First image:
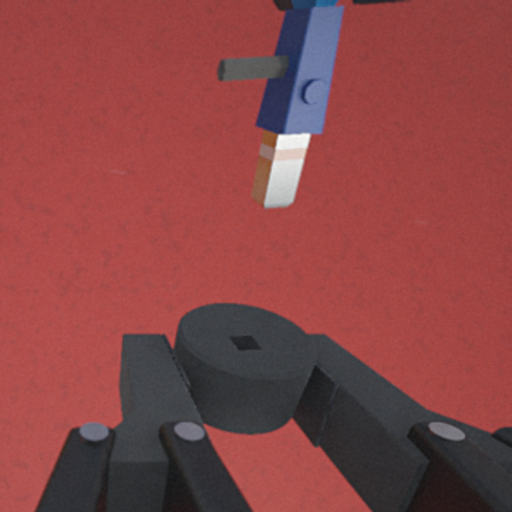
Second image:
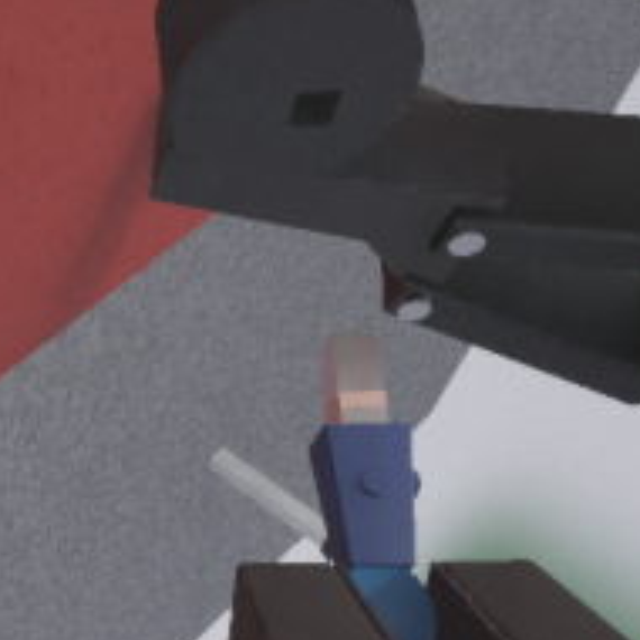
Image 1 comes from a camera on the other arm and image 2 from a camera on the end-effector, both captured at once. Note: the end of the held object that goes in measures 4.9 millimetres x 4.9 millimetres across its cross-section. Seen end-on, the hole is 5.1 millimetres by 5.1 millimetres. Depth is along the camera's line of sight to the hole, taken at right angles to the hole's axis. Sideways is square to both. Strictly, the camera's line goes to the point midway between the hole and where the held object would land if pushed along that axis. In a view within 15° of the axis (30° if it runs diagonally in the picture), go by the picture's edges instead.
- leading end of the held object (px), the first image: (270, 203)
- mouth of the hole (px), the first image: (245, 342)
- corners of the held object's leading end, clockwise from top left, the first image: (253, 201), (275, 199), (287, 206), (264, 208)
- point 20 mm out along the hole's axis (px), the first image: (272, 255)
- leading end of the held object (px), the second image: (346, 341)
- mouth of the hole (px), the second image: (314, 110)
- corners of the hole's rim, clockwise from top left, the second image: (298, 93), (342, 91), (329, 125), (286, 127)
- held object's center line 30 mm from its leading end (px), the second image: (378, 596)
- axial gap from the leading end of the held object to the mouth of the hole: 29.9 mm
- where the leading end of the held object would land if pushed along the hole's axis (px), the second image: (309, 133)
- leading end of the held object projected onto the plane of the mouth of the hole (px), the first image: (229, 344)
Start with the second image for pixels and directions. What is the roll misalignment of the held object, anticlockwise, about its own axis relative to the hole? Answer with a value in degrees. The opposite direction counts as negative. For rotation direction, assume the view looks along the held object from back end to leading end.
0
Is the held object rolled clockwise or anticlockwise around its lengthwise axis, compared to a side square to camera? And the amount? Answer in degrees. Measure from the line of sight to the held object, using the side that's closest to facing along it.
clockwise, 21°
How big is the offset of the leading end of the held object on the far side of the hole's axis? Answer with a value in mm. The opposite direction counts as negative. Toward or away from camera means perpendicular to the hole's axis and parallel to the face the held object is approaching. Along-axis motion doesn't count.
3.5
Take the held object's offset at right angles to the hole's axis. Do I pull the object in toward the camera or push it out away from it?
Pull it in toward the camera, 3.5 mm.
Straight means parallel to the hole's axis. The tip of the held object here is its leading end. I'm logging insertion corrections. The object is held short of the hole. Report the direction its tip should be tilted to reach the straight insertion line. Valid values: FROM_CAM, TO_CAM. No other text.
FROM_CAM
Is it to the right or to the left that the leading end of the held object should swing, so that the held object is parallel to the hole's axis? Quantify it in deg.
left, 2°
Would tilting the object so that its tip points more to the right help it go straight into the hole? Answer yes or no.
no
